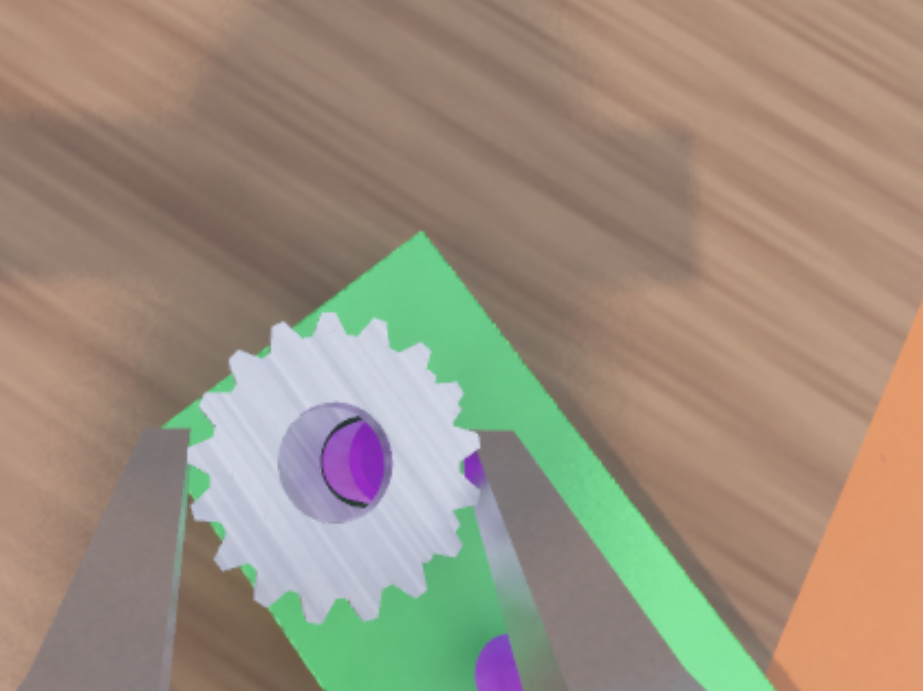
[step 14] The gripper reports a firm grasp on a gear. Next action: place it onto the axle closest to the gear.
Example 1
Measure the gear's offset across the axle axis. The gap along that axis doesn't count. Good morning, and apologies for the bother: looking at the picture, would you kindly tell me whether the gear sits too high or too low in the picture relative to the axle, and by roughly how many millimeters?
Too low, by 0.6 mm

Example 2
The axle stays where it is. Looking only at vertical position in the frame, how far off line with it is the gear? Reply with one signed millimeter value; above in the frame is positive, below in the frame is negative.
-0.6 mm

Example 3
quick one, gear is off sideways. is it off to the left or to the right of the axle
to the left

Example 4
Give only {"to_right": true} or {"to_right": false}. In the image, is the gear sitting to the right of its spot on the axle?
{"to_right": false}

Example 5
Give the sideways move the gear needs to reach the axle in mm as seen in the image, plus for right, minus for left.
+8.5 mm
